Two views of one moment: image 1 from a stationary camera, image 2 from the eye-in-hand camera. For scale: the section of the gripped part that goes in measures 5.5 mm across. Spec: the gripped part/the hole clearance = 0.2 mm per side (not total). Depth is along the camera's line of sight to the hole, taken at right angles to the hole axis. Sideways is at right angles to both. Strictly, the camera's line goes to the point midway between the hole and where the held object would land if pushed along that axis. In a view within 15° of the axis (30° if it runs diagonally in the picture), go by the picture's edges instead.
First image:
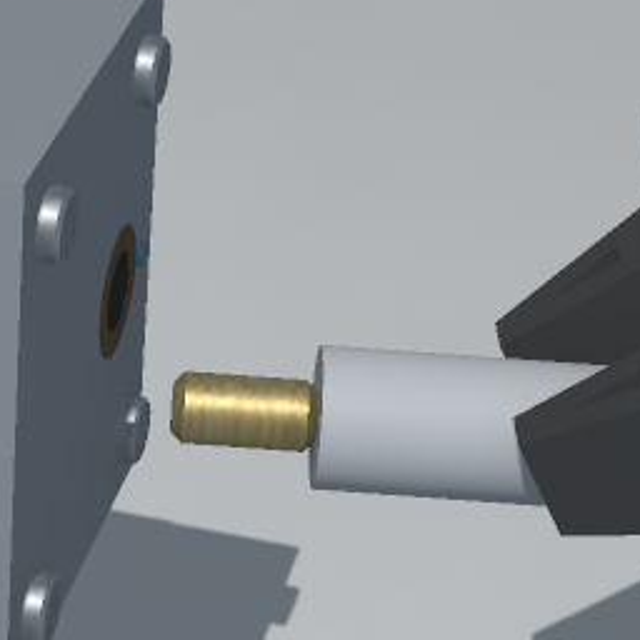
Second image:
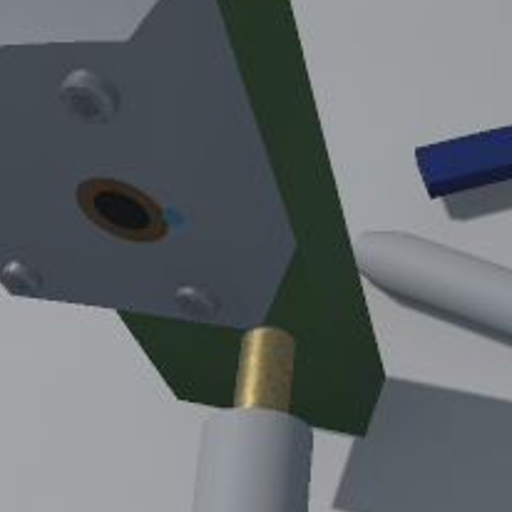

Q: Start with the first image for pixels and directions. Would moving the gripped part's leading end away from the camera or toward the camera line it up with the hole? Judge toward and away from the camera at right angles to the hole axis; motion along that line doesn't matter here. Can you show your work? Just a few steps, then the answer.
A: The first image: tip at (172, 406), hole at (117, 291)
The second image: tip at (269, 335), hole at (121, 210)
Let g be the gap along the axis, d the offset away from the first image's camera, and s the offset downward in the first image
s ≈ 7.6 mm
In the first image it looks 5.6 mm out along the axis: 0.98 g + 0.21 d = 5.6
In the second image it looks 19.6 mm across the axis (right is positive): 0.99 d + 0.13 s = 19.6
Solving: g = 1.7 mm, d = 18.8 mm
Answer: Toward
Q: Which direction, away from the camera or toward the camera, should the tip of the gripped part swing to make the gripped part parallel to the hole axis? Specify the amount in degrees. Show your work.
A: If it were straight, the gripped part would be seen about 79° from end-on
It's seen about 92° from end-on
Its tail end leans 92 - 79 = 13° away from the camera, so its tip points toward the camera
Answer: 13 deg away
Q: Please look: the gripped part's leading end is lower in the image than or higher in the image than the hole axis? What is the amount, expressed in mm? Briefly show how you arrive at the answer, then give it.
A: Tip at (172, 406), hole at (117, 291)
Gap along the axis ≈ 1.8 mm
Pushed straight in, it lands at (149, 402)
Its miss has a component of 103.4 px down in the image
Scale that way ≈ 13.6 px/mm
Offset = 103.4 / 13.6 = 7.6 mm
Answer: 7.6 mm lower
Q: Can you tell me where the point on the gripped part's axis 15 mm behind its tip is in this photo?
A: (368, 420)
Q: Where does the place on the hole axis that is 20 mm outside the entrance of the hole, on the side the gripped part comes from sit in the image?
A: (395, 340)
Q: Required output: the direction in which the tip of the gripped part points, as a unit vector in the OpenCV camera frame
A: [-1.00, -0.07, 0.02]
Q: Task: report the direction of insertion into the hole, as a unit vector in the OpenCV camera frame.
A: [-0.96, -0.15, 0.24]
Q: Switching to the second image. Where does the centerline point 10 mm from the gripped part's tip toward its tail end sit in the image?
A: (259, 423)
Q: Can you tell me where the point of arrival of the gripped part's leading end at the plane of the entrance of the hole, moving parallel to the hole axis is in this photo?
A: (275, 320)
